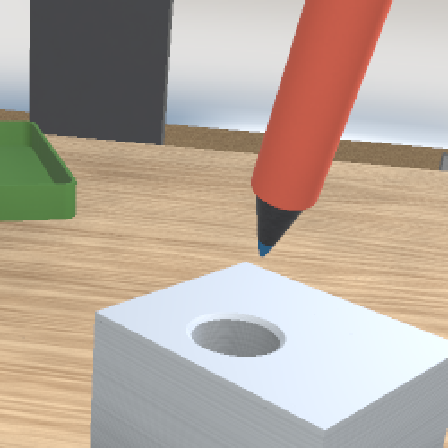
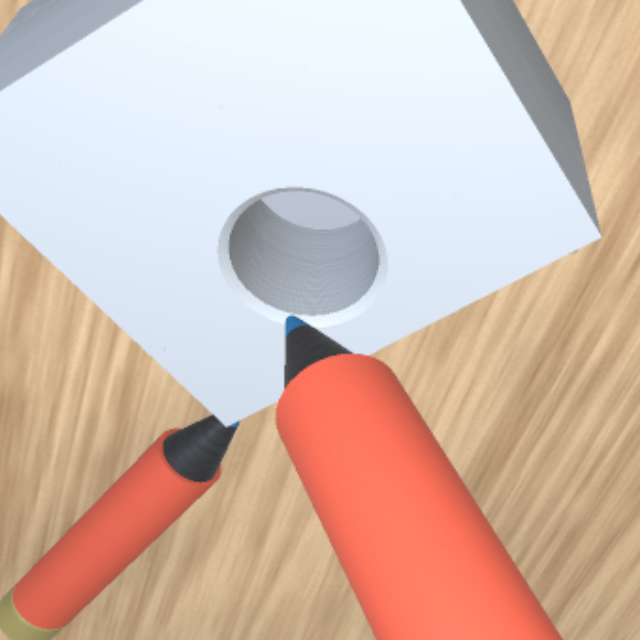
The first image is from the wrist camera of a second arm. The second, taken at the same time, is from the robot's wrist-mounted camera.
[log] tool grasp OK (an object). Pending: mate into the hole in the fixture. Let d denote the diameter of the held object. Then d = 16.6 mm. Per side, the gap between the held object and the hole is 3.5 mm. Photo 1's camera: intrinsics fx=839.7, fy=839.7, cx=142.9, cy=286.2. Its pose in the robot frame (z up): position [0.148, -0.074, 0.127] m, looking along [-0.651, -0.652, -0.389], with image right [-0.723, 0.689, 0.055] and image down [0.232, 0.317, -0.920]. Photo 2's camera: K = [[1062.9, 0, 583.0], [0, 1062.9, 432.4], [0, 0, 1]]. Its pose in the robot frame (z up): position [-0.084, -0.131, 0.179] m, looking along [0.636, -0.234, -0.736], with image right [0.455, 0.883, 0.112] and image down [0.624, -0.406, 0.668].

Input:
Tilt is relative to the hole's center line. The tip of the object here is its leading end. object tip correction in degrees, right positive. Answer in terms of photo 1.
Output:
9.1
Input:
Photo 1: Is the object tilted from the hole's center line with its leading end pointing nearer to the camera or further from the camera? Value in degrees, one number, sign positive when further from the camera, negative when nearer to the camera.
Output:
+19.6
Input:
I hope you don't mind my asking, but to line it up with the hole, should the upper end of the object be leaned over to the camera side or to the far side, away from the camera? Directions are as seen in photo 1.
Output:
Far side
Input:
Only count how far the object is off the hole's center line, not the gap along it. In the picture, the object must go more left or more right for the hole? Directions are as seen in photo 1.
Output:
More left
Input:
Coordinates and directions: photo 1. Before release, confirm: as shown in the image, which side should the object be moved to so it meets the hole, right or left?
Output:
Left
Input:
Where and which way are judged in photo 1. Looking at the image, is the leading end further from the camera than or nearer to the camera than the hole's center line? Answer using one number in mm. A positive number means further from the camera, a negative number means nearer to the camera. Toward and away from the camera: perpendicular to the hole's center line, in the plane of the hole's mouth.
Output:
+1.2
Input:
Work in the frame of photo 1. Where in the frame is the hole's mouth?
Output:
(235, 333)
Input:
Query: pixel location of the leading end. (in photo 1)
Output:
(261, 255)
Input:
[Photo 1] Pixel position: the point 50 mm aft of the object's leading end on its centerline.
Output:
(319, 84)
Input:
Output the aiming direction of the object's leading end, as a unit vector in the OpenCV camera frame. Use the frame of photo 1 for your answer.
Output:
[-0.15, 0.71, 0.68]
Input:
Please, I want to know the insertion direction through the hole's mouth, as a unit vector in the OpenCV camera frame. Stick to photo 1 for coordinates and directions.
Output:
[-0.06, 0.92, 0.39]
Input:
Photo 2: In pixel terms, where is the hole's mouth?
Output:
(304, 261)
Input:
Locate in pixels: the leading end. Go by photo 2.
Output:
(291, 320)
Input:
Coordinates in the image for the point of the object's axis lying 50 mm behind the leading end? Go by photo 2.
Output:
(420, 554)
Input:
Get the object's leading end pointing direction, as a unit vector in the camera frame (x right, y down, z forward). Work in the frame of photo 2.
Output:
[-0.47, -0.59, 0.65]
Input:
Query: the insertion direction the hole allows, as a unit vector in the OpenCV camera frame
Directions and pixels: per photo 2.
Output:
[-0.11, -0.67, 0.74]
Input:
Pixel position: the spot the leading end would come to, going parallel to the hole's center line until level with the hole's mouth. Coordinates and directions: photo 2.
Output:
(304, 236)
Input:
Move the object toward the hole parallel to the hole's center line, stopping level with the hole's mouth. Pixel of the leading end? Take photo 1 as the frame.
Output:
(252, 333)
